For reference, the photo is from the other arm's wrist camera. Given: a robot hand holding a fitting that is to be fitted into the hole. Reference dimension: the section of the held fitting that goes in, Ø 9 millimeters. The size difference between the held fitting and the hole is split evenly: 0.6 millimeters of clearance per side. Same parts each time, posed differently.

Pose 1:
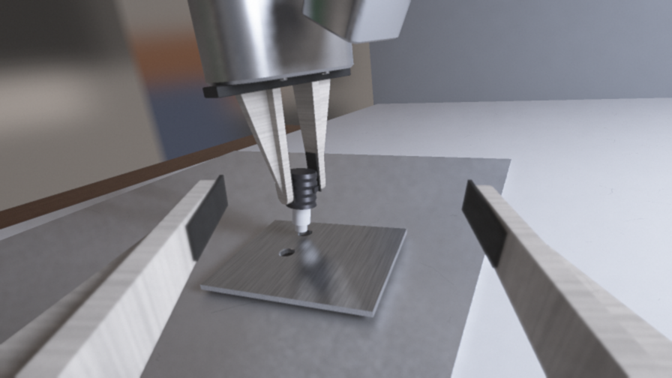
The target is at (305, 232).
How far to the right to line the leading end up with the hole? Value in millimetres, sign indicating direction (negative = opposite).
2.6
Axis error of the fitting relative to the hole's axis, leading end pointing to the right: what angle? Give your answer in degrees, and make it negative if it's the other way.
-9
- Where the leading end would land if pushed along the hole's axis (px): (301, 235)

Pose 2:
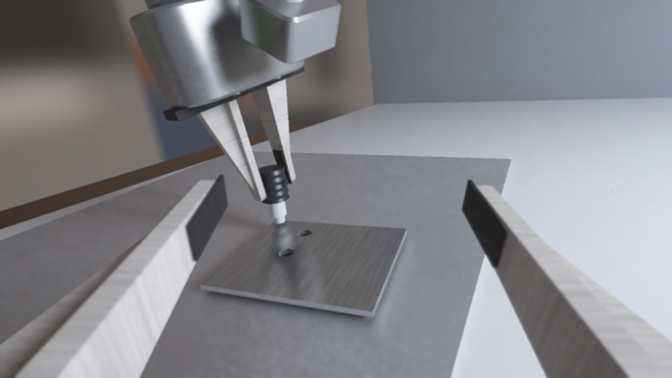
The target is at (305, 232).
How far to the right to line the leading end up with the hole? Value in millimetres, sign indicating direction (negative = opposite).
17.8
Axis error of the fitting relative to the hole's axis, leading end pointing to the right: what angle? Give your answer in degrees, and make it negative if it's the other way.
0
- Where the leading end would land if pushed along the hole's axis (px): (280, 223)

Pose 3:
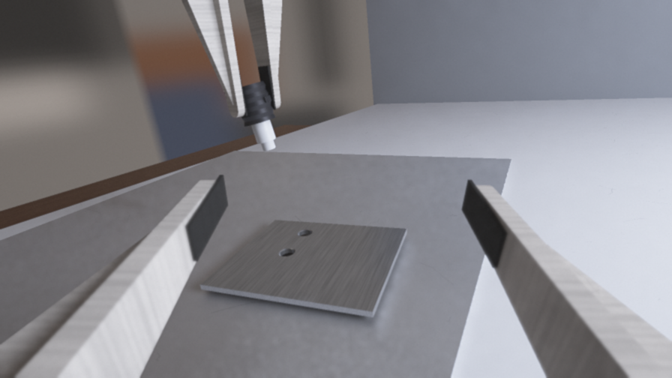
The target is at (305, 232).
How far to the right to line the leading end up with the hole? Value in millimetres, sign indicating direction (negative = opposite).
15.4
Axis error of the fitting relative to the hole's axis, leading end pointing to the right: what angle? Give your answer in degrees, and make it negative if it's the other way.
9
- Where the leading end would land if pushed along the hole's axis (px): (284, 232)

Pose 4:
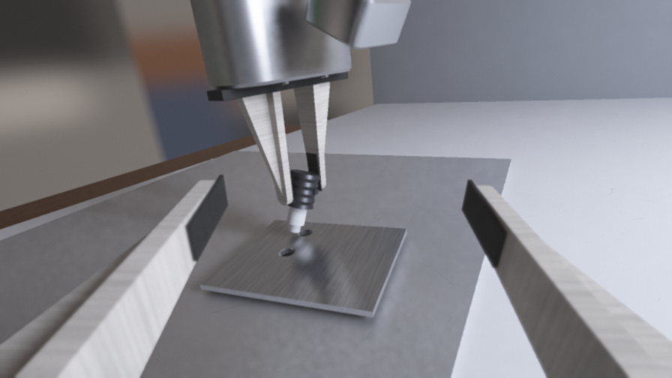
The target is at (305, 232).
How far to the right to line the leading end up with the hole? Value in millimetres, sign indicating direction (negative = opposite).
8.1
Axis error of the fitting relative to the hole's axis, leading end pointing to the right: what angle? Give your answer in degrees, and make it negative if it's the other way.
-19
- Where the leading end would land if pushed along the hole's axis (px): (294, 235)

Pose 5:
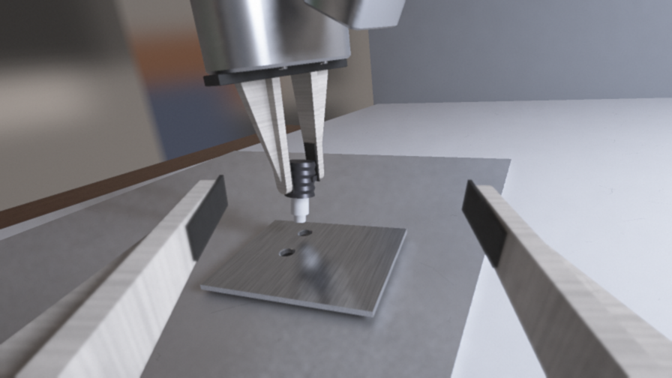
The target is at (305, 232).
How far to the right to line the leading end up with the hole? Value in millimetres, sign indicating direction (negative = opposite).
2.7
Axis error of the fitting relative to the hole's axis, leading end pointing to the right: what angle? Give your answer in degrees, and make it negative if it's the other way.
-9
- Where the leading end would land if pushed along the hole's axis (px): (301, 233)

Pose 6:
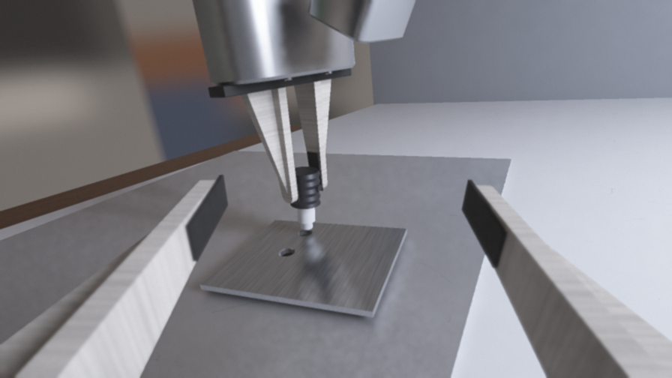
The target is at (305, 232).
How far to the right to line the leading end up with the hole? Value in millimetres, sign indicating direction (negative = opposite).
-1.8
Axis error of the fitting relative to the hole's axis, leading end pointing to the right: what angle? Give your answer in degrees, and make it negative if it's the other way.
-5
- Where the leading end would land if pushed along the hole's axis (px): (307, 232)

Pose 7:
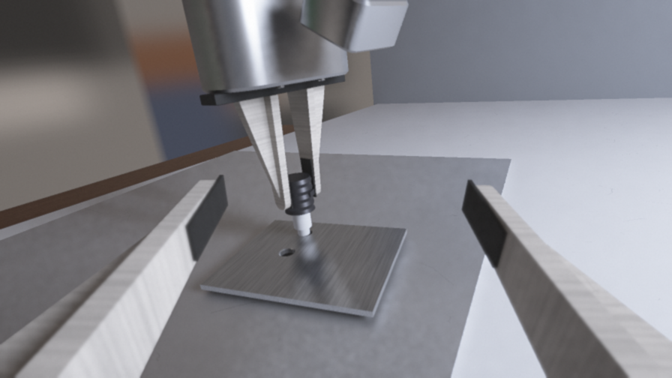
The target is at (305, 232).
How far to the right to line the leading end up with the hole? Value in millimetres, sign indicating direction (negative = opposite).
0.9
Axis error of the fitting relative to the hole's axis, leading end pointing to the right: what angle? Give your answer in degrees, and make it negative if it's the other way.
0
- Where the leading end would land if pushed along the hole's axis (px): (304, 233)

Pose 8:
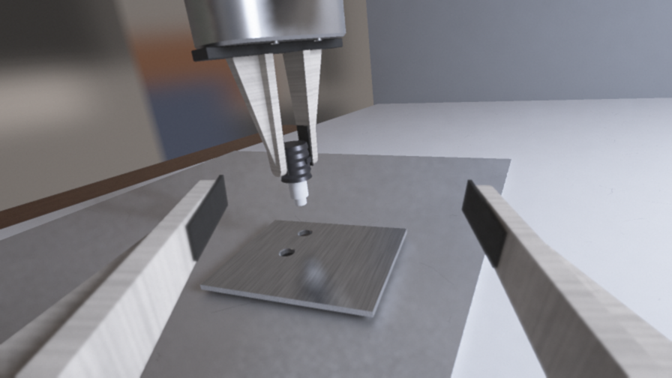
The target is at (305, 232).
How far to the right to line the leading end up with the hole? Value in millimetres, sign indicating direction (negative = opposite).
0.0
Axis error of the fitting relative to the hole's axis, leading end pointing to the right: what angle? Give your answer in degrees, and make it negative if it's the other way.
0
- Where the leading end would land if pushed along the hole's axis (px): (305, 232)
